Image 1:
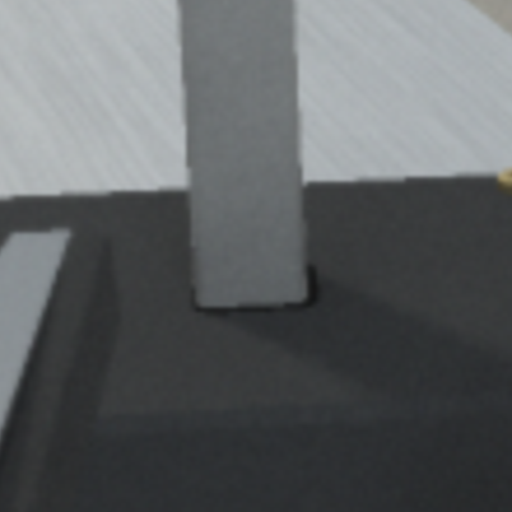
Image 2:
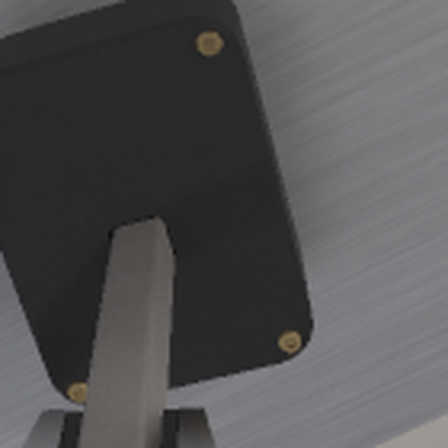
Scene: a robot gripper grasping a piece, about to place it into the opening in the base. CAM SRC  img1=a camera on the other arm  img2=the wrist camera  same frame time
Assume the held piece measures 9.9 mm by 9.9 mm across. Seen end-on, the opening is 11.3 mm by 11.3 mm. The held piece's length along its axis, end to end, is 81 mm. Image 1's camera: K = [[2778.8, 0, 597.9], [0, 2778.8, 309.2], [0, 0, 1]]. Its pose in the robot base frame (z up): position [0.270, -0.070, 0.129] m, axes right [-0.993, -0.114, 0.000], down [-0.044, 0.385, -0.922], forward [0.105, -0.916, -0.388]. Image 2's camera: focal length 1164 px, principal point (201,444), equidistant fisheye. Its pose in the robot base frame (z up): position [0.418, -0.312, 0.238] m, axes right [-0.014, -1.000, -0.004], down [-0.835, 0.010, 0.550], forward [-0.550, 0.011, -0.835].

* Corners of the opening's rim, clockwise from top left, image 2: (106,228), (163,214), (179,266), (123,280)
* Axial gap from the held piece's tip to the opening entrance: 0.2 mm
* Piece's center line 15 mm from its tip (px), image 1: (242,128)
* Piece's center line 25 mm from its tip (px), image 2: (137,304)
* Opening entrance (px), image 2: (142,247)
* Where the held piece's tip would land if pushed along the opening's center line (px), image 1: (250,286)
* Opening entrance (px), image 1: (255,287)
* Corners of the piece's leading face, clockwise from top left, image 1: (194,266), (302,261), (307,302), (195,308)

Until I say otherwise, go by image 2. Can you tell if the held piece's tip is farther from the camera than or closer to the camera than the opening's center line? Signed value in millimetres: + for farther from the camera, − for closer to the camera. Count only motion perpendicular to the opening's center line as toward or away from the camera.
-0.5
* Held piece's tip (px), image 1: (250,284)
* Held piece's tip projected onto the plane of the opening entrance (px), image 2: (144,245)
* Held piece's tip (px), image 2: (144,245)
